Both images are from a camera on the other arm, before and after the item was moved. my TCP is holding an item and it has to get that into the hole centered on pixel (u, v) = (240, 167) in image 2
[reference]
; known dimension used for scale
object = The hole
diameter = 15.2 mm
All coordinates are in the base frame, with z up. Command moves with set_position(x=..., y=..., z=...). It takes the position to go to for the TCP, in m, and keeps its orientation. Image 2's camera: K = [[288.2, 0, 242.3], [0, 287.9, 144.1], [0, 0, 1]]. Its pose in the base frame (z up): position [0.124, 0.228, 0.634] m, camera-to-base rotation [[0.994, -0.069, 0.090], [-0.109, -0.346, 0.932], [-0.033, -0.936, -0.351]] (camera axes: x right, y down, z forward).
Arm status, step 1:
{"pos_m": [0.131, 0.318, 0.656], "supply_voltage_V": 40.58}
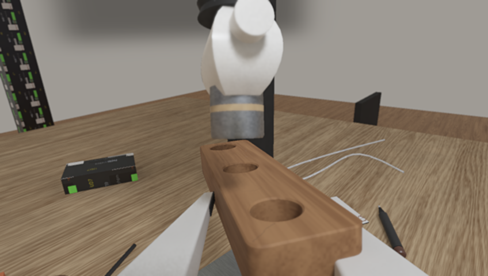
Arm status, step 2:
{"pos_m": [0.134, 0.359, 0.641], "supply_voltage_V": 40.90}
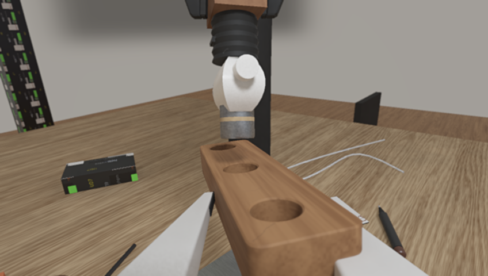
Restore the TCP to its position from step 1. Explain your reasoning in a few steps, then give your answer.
Now at [0.134, 0.359, 0.641]
Move by [-0.003, -0.041, 0.015]
x: 0.134 - 0.003 = 0.131
y: 0.359 - 0.041 = 0.318
z: 0.641 + 0.015 = 0.656
So: set_position(x=0.131, y=0.318, z=0.656)

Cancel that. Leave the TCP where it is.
set_position(x=0.134, y=0.359, z=0.641)
